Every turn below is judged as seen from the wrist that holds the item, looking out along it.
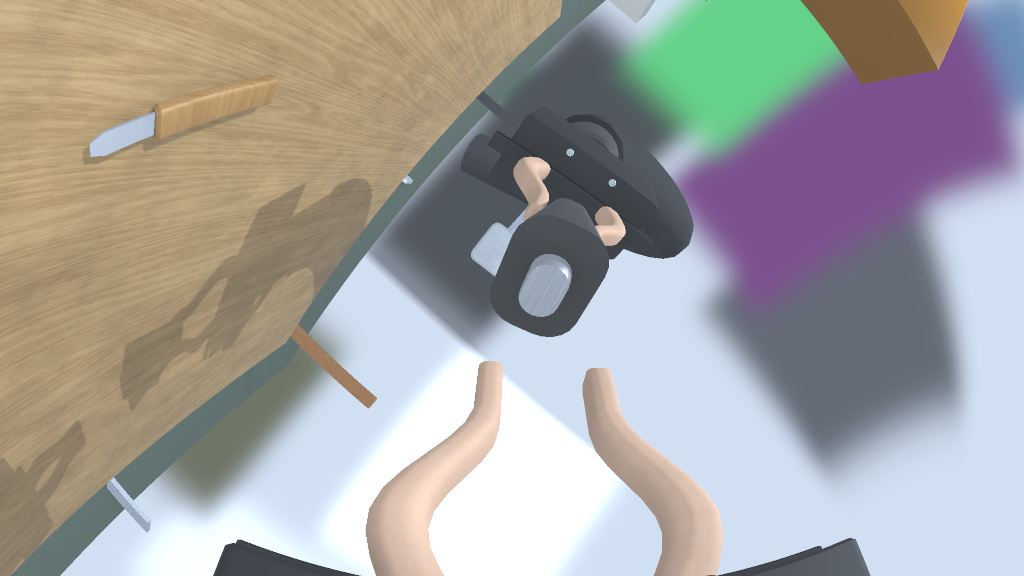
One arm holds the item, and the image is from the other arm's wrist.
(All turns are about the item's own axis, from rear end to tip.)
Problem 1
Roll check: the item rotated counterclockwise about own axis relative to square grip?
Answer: no
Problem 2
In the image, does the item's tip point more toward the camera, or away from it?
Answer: toward
